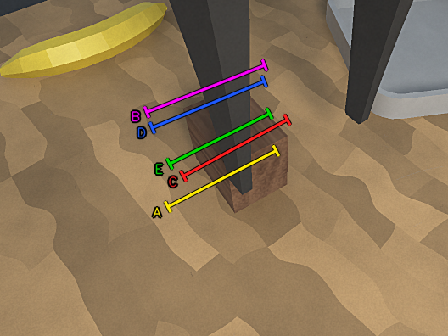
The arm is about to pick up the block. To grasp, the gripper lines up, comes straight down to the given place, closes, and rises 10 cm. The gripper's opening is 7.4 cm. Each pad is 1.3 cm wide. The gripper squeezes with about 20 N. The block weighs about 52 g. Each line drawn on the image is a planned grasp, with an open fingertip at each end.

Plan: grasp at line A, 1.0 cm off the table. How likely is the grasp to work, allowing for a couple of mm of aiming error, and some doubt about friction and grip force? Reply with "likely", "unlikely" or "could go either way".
likely
